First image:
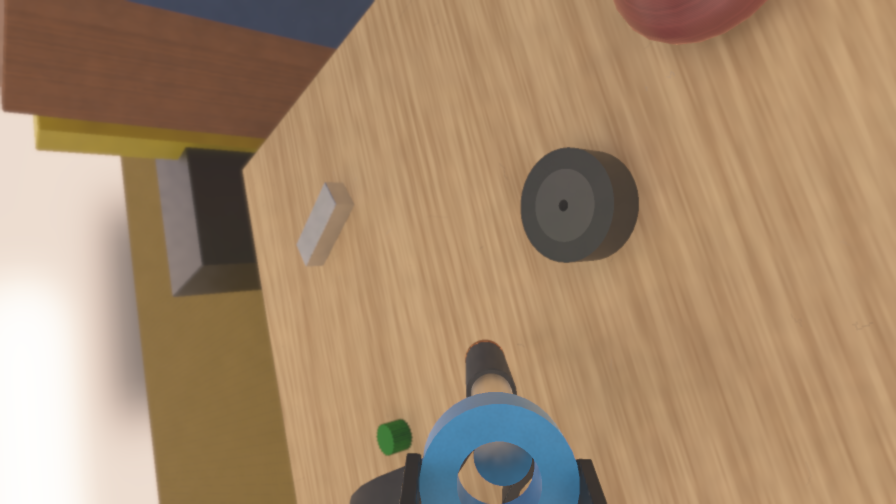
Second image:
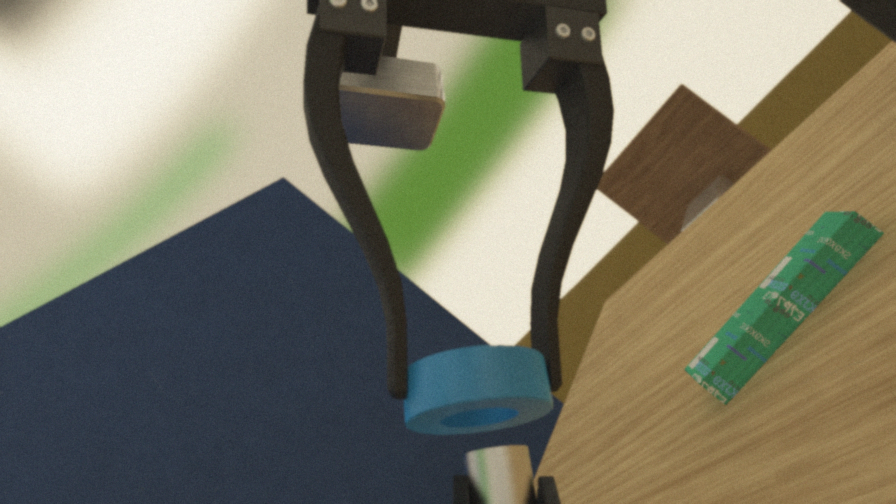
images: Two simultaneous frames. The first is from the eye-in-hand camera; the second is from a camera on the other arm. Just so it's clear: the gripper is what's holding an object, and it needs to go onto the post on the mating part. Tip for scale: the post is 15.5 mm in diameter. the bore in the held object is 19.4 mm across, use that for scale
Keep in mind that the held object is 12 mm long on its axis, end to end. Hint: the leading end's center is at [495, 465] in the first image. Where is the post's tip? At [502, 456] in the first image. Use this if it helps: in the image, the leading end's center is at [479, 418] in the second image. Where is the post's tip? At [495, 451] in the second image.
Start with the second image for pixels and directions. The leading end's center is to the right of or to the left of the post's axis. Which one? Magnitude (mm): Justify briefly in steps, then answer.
Leading end at [479, 418], post at [495, 451]
Gap along the axis ≈ 8.1 mm
Pushed straight on, it lands at [484, 452]
Its miss has a component of 11.1 px to the left
Scale that way ≈ 4.19 px/mm
Offset = 11.1 / 4.19 = 2.6 mm
Final answer: 2.6 mm left

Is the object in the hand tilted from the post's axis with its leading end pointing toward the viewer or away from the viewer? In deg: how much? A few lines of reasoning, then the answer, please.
Leading end at [479, 418]
10 mm back along its center line: [474, 378]
If it were straight, that would be at [473, 377]
The difference has a component of 0.4 px away from the viewer
At about 0.95 px/mm, that's 0.4 / 0.95 = 0.4 mm
Its back end leans asin(0.4 / 10) = 2° that way, so its leading end points toward the viewer
Final answer: 2° toward
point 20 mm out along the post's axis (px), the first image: [509, 490]
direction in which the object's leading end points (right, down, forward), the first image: [0.01, 0.02, 1.00]
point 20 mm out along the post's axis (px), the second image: [483, 368]
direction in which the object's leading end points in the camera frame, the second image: [0.11, 0.87, -0.48]
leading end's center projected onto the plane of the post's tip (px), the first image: [493, 452]

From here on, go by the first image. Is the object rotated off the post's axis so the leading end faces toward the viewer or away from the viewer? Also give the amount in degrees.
2° away

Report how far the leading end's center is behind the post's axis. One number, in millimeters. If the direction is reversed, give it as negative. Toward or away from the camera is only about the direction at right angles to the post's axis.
-1.4
